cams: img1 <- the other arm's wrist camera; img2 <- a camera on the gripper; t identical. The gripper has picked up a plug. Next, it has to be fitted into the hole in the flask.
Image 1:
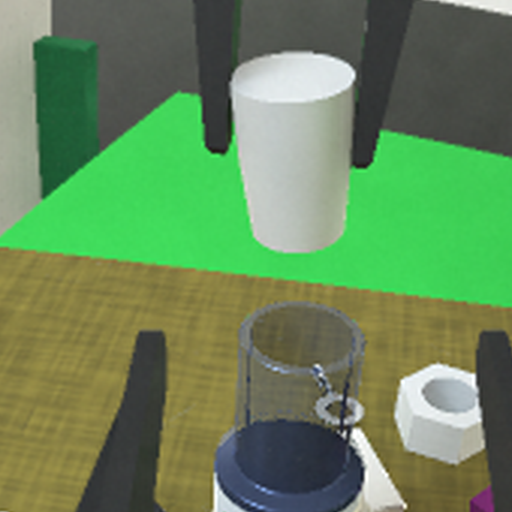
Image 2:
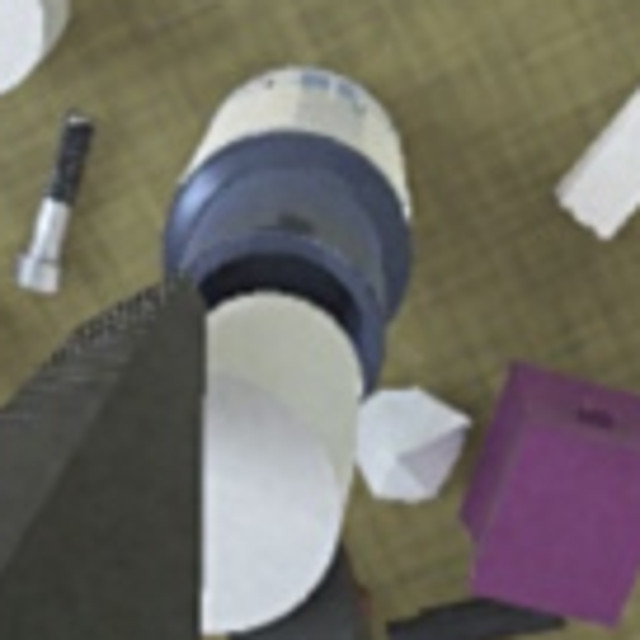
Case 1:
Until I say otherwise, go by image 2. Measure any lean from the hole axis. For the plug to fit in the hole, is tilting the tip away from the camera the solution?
No

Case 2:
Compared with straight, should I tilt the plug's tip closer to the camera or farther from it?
Closer to the camera.

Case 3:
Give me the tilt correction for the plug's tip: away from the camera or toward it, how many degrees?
Toward the camera, 2.1°

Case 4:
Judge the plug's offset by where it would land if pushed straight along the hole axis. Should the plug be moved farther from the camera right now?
Yes

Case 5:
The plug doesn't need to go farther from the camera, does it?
Yes, it does.

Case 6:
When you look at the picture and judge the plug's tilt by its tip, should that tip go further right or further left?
The tip should go further left.
